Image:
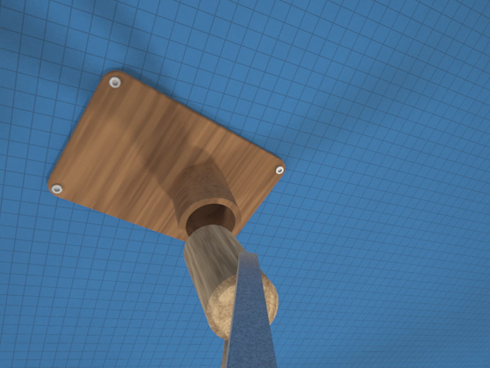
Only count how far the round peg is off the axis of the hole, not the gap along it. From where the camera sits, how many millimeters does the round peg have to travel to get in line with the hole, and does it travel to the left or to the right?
4 mm, to the right
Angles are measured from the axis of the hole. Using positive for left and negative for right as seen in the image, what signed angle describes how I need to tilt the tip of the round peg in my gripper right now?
-5.6°
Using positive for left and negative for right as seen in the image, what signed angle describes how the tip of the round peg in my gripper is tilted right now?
5.6°
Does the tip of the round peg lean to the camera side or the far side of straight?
It leans to the far side, by 19.0°.
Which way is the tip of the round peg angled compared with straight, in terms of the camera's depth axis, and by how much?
Away from the camera, 19.0°
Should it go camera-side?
No.
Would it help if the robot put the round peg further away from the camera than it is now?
Yes
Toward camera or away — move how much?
2 mm away from the camera.
